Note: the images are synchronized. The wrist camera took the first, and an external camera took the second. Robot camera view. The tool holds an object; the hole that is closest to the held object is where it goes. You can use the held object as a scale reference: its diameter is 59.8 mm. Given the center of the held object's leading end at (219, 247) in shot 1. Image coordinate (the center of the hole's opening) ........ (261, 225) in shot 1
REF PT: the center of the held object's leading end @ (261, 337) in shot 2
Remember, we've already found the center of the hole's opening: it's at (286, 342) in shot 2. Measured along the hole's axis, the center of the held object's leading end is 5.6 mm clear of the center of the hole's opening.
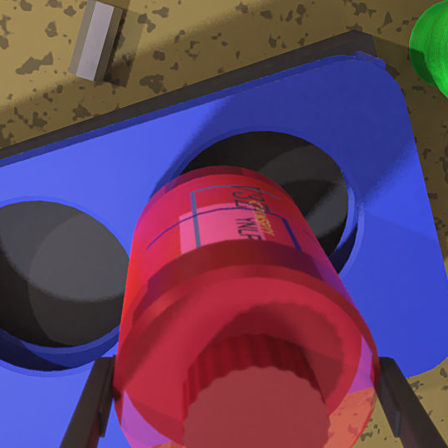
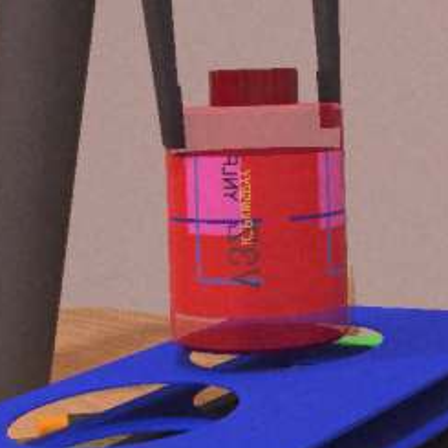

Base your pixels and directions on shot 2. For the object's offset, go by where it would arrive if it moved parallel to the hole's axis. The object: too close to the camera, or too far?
Too close
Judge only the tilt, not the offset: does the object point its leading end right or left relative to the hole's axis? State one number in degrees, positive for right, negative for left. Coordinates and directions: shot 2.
-3
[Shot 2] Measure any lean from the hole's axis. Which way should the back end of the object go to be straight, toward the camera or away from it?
Toward the camera, by 2°.
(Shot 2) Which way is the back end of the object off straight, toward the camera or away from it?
Away from the camera, by 2°.
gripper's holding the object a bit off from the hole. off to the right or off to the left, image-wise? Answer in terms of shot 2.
to the left
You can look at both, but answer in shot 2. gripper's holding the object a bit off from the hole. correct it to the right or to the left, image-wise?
to the right
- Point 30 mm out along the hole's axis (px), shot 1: (270, 263)
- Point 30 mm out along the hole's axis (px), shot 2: (279, 257)
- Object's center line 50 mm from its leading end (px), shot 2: (256, 189)
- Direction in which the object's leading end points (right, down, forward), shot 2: [0.03, 1.00, 0.00]
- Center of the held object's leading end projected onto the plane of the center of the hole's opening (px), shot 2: (262, 354)
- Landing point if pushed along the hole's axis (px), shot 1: (219, 241)
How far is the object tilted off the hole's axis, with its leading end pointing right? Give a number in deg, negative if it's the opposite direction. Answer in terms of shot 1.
-4
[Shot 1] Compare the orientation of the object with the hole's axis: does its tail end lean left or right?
Right
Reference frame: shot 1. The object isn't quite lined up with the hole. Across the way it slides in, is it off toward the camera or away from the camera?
away
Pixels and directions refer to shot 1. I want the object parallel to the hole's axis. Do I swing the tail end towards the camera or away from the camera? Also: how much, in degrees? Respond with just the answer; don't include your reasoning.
Towards, 1°
